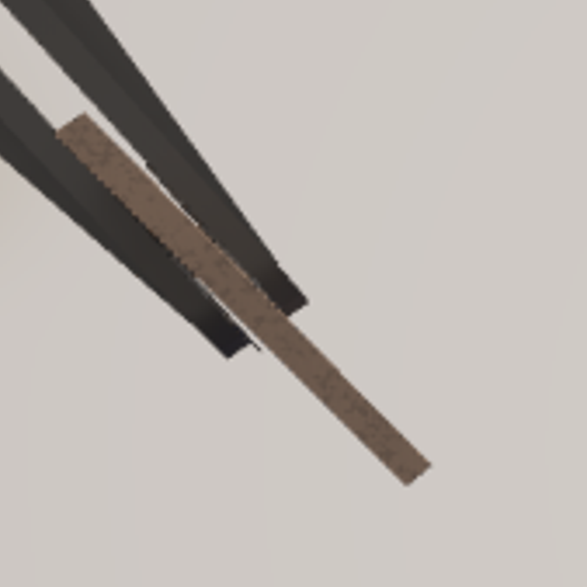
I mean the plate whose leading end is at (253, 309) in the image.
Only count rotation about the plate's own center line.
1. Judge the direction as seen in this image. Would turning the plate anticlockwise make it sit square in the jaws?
No
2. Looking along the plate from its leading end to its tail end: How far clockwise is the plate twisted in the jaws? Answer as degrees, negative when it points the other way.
-3
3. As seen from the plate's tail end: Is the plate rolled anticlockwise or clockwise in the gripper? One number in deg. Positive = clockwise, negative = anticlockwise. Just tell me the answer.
3
